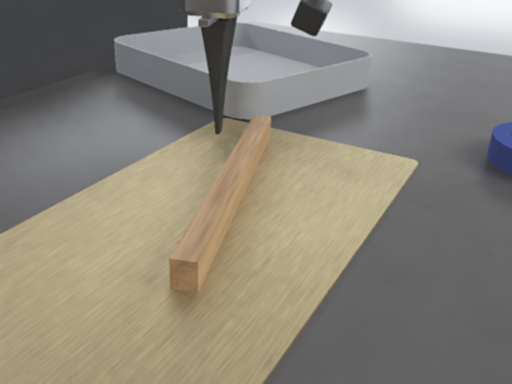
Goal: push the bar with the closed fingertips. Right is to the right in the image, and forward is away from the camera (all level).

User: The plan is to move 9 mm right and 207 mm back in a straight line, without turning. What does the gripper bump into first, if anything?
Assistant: The bar
